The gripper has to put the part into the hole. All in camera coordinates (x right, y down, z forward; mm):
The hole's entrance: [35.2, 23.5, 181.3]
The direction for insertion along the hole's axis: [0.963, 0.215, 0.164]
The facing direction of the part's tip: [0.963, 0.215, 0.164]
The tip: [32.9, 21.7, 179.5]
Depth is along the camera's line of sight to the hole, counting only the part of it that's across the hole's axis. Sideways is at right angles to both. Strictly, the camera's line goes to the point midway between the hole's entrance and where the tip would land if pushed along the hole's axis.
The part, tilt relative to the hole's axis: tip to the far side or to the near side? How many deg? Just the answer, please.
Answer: 0.0 degrees

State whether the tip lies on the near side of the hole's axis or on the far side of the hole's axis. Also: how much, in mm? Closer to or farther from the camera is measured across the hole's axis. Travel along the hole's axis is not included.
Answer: Near side, 1.5 mm

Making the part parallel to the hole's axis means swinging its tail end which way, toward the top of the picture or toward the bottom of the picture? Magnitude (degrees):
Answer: 0.0 degrees
